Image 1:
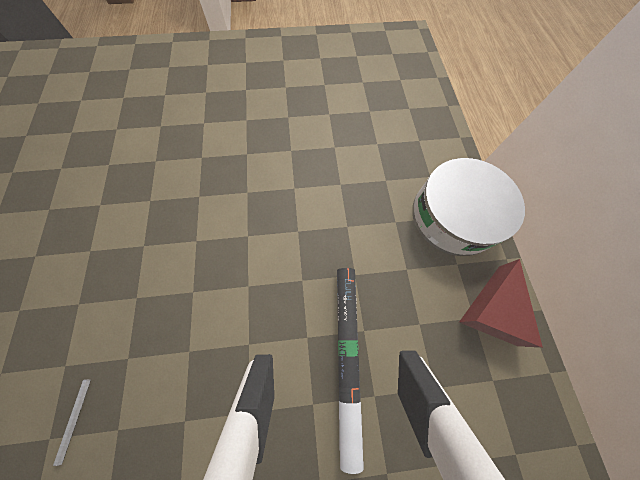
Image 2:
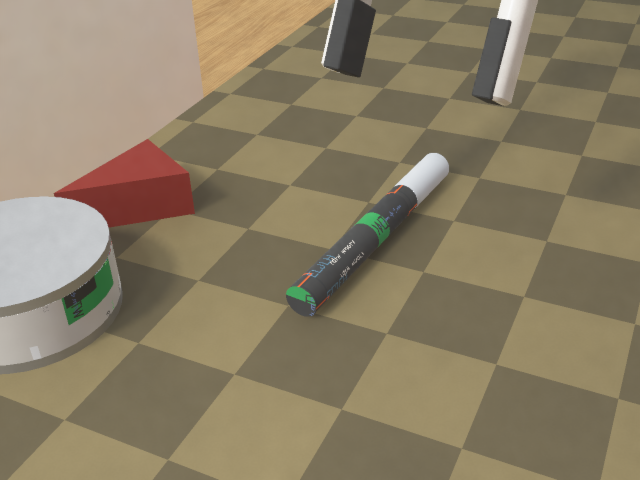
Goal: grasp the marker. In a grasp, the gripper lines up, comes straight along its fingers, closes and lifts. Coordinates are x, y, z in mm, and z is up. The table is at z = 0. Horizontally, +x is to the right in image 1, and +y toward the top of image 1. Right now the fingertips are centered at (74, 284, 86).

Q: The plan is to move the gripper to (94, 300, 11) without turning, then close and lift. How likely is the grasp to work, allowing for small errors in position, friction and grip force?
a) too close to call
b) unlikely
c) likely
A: c

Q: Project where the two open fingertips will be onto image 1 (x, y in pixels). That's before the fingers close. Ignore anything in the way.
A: (314, 338) and (392, 336)

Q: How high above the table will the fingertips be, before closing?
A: 11 mm

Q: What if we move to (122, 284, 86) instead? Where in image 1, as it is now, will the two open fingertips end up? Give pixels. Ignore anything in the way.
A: (370, 376) and (493, 372)

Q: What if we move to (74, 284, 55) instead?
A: (281, 368) and (382, 365)

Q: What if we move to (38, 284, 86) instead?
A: (201, 376) and (326, 373)
